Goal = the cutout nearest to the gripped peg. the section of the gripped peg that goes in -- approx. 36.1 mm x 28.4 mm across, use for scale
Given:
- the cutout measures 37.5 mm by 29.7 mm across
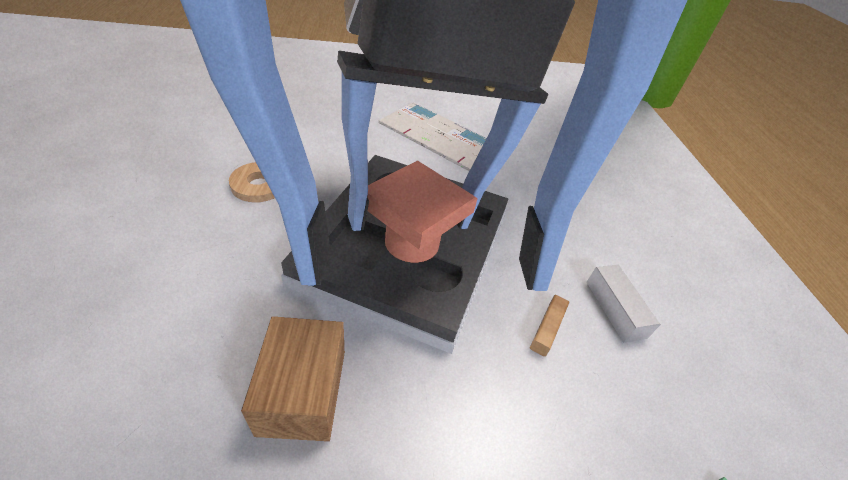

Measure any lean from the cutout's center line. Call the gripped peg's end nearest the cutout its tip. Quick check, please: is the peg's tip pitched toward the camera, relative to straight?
Yes
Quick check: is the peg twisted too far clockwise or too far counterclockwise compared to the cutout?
clockwise
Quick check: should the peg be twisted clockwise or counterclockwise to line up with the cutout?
counterclockwise
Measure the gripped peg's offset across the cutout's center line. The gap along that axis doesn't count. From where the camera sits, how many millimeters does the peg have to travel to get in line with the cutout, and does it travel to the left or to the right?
19.3 mm, to the right
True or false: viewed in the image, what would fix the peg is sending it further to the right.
True
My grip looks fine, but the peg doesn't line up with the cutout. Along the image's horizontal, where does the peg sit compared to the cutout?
To the left of it.
